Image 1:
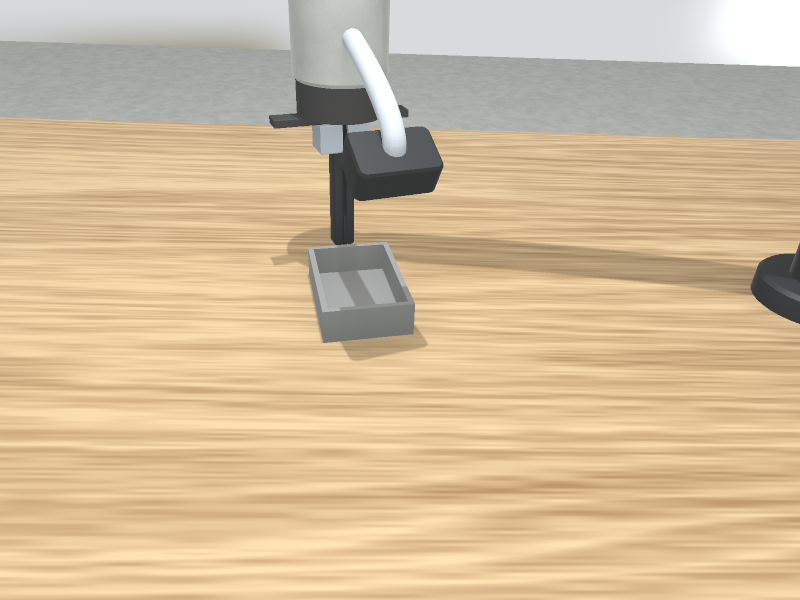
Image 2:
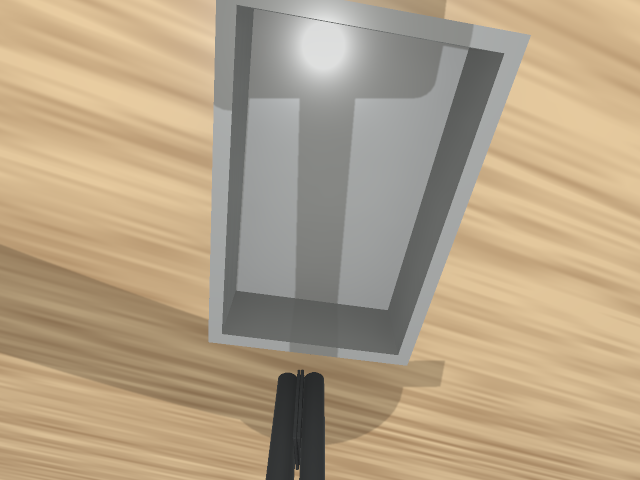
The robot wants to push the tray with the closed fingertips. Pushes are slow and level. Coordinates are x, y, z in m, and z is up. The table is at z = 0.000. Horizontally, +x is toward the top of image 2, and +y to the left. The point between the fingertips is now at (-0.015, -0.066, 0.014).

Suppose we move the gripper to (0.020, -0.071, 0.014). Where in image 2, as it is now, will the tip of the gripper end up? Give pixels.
(314, 311)

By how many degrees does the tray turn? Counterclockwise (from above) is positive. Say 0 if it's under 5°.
0

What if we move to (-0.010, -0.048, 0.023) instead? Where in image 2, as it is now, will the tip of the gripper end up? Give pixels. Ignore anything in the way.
(247, 395)
